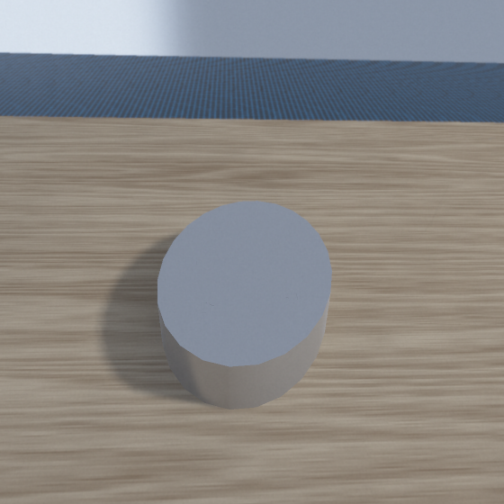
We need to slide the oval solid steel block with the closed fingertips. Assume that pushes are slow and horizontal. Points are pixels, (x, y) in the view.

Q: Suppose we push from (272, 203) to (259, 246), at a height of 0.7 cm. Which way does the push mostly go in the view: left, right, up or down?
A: down

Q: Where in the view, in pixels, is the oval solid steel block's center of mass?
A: (246, 285)

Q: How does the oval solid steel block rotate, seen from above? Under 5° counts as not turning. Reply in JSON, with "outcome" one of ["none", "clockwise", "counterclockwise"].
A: {"outcome": "none"}
